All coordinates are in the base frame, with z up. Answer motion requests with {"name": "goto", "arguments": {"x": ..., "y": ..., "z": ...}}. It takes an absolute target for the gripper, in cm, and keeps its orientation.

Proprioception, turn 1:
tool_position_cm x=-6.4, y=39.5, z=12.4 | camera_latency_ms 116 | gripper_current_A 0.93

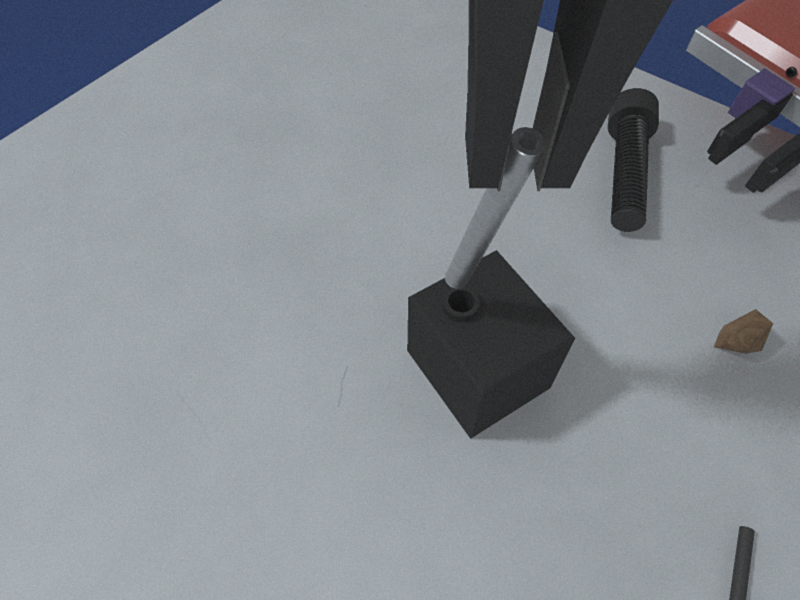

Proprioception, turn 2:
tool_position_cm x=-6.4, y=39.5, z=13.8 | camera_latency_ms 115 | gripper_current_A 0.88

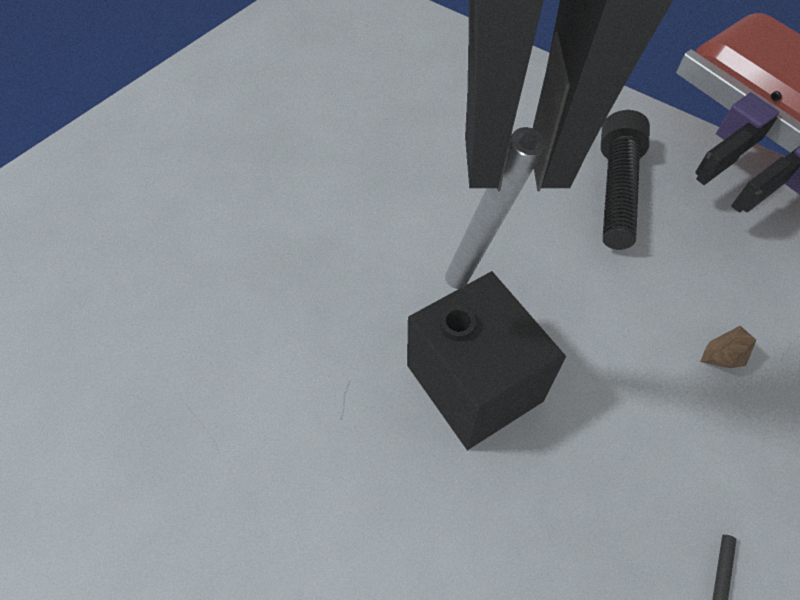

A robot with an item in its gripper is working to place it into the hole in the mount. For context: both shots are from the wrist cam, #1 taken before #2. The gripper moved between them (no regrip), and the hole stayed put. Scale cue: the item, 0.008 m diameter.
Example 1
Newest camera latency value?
115 ms

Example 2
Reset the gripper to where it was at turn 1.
{"name": "goto", "arguments": {"x": -6.4, "y": 39.5, "z": 12.4}}
